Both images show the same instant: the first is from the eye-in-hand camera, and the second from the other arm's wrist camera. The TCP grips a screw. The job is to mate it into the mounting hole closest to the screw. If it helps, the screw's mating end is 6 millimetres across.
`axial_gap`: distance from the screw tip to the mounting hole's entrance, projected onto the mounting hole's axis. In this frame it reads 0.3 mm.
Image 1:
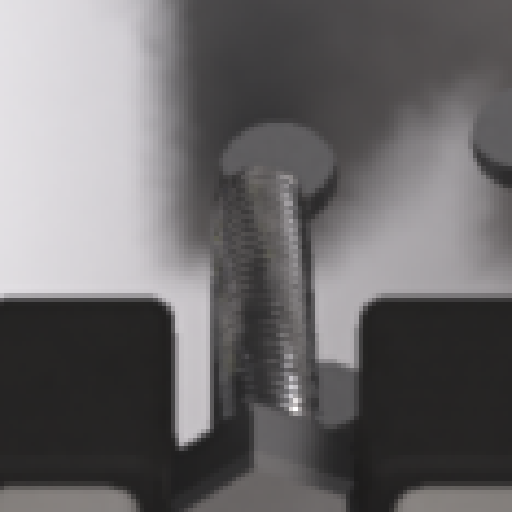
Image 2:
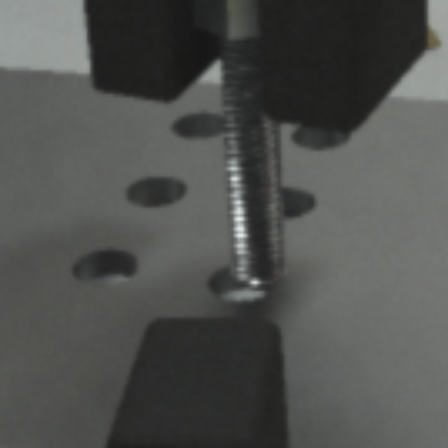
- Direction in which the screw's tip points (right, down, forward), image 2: [-0.02, 0.88, 0.48]
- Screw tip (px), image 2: (258, 272)
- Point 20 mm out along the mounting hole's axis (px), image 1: (281, 344)
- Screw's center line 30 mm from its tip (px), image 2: (246, 6)
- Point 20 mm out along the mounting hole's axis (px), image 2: (230, 111)

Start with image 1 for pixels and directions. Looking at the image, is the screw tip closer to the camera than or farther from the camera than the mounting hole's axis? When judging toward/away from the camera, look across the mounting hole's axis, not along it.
Farther

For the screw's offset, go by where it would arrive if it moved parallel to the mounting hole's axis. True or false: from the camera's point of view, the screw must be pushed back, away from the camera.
False
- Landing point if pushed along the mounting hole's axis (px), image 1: (260, 203)
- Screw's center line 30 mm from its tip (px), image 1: (266, 504)
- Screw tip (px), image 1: (260, 205)
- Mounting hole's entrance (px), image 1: (278, 176)
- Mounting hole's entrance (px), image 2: (242, 281)
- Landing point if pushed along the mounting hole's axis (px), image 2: (258, 274)

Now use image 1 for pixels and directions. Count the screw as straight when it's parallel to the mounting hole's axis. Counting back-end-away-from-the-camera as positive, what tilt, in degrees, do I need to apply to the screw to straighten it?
-3 degrees

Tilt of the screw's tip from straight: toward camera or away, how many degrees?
Toward, 3°
